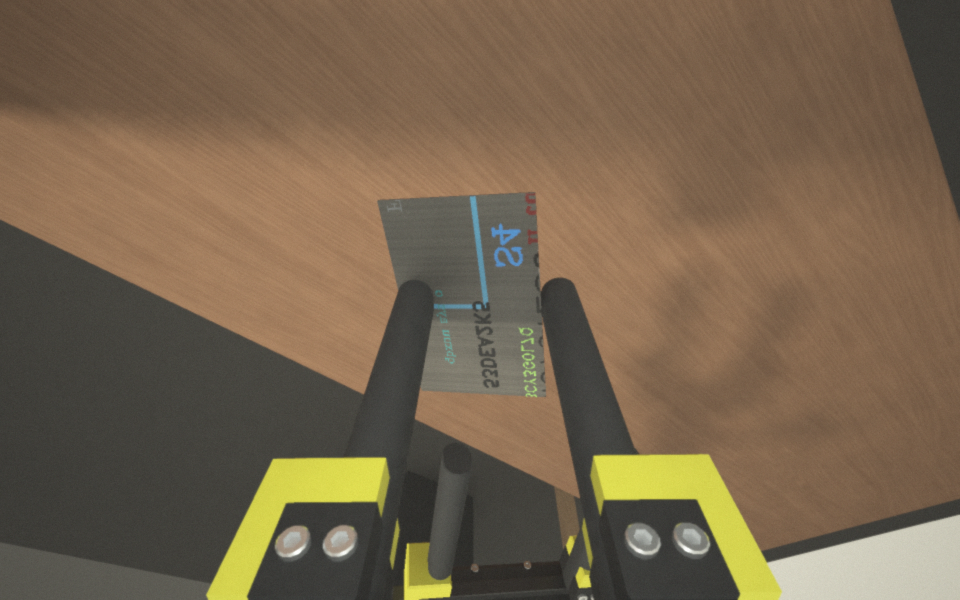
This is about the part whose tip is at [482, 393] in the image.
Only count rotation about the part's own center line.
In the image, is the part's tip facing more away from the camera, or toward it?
Away

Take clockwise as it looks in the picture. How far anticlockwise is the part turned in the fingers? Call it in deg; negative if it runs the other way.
-11
